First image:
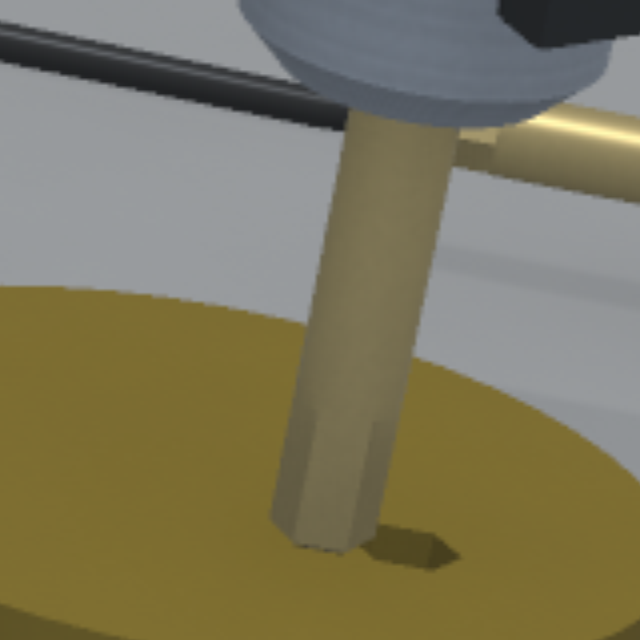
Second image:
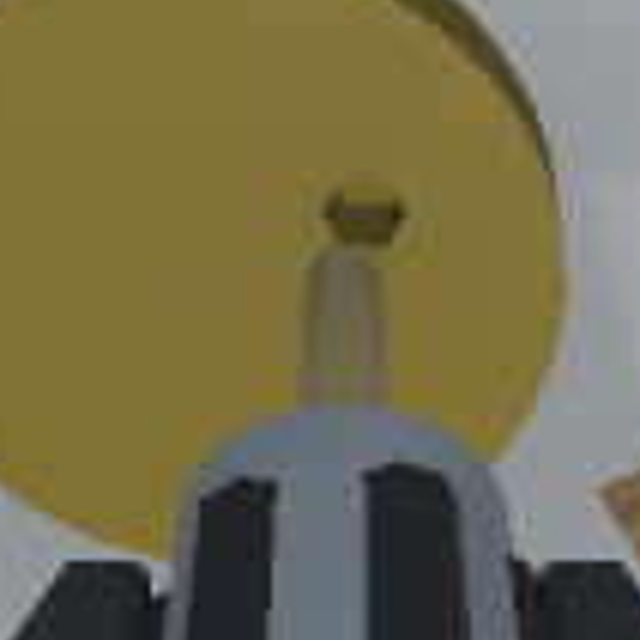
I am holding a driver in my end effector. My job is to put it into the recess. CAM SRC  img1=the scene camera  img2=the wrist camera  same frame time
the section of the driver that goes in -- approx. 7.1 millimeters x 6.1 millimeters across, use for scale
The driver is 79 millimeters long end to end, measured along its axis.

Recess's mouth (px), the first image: (405, 546)
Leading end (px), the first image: (320, 533)
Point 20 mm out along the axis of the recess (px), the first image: (467, 264)
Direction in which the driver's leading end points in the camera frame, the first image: [-0.14, 0.83, 0.54]
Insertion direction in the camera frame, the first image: [-0.16, 0.87, 0.47]
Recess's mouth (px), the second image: (363, 214)
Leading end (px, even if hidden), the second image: (344, 271)
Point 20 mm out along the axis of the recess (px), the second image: (351, 333)
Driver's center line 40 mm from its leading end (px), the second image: (344, 579)
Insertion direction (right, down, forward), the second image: [0.06, -0.37, 0.93]
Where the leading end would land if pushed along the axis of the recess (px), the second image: (344, 270)
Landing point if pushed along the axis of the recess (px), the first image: (319, 538)
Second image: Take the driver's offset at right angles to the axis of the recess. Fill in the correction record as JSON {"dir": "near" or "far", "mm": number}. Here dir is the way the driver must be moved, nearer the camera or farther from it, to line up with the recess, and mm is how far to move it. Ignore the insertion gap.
{"dir": "near", "mm": 5.7}
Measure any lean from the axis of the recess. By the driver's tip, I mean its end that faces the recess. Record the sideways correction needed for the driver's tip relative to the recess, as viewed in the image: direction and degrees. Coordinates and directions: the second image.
Right, 3.6°
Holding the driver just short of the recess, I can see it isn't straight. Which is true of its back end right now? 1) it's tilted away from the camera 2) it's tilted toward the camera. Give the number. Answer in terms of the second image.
1
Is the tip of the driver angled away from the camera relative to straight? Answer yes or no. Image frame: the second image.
no
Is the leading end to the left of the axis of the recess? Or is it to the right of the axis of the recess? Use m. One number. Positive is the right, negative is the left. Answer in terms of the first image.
-0.0056
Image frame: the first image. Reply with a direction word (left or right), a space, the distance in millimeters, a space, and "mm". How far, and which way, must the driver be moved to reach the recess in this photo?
right 5.6 mm
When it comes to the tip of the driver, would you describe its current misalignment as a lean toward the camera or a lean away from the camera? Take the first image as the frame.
Away
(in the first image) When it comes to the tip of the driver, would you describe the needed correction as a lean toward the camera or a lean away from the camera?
Toward
